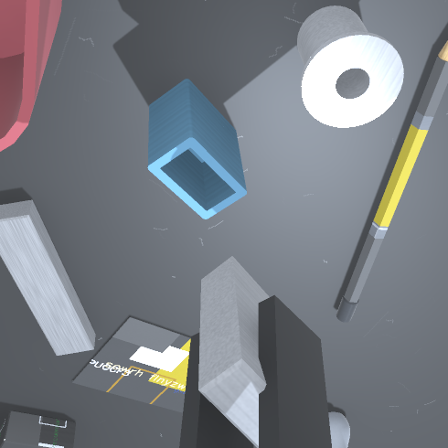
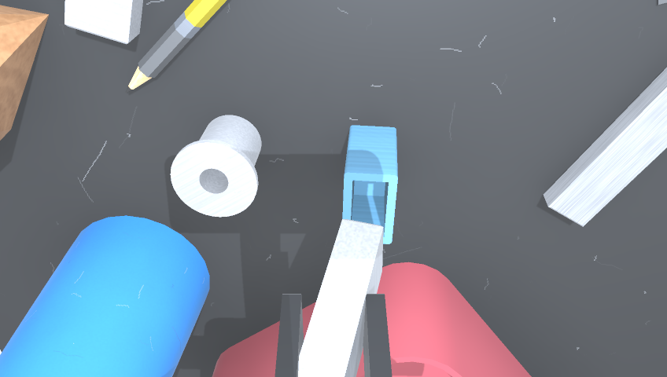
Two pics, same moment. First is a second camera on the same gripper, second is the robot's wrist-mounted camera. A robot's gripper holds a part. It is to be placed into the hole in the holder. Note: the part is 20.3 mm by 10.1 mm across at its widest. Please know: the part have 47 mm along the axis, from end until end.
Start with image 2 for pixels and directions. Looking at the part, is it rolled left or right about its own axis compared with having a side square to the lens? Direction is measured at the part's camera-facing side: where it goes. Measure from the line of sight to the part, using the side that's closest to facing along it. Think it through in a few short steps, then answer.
Across its tip, its midline runs from [347, 240] to [380, 246]
Square to the camera, that would run from [347, 238] to [380, 248]
So it's rolled about 9° left
So: left
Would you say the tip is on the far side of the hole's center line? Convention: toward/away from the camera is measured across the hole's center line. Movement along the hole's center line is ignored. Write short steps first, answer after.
Image 2: tip at [363, 243], hole at [368, 209]
Image 1: tip at [241, 293], hole at [198, 180]
Let g be the gap along the axis, d the offset away from image 2's camera, and s the offset to the right in image 2
s ≈ -0.9 mm
In image 2 it looks 8.7 mm out along the axis: 0.57 g + 0.82 d = 8.7
In image 1 it looks 29.8 mm out along the axis: 0.62 g - 0.64 d + 0.46 s = 29.8
Solving: g = 34.7 mm, d = -13.5 mm
So: no
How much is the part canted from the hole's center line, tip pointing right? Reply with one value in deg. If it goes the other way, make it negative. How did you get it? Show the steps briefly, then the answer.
Tip at [363, 243]
30 mm back along its center line: [333, 353]
If it were straight, that would be at [359, 331]
The difference has a component of 25.5 px left
At about 4.61 px/mm, that's 25.5 / 4.61 = 5.5 mm
Its back end leans asin(5.5 / 30) = 11° that way, so its tip points right
So: 11
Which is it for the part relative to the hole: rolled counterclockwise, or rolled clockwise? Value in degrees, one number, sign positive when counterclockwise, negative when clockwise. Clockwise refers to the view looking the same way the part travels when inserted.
1
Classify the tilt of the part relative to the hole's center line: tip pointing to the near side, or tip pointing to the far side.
near side
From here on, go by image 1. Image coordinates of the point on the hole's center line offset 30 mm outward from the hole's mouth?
[205, 254]
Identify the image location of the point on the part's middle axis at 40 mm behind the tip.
[252, 389]
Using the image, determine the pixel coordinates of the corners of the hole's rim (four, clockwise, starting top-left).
[159, 168], [190, 147], [236, 192], [206, 211]
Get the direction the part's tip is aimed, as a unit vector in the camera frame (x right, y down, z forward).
[-0.07, -0.32, 0.94]
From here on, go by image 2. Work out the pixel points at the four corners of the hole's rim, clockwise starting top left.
[352, 180], [388, 182], [384, 237], [350, 235]
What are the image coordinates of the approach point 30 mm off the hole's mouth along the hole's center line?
[365, 271]
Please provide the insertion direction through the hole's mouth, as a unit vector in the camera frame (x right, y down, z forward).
[0.08, -0.54, 0.84]
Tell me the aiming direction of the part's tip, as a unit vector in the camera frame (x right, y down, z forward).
[0.26, -0.76, 0.59]
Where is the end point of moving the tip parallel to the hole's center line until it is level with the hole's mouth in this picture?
[367, 173]
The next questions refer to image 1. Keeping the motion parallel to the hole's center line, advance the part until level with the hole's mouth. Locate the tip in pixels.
[229, 205]
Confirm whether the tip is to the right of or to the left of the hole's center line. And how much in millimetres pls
right, 8.2 mm
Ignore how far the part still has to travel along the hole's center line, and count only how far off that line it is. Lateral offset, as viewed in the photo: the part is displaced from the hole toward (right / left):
Right
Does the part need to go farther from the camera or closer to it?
Closer to the camera, by 10.8 mm.
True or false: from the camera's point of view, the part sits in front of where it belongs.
False
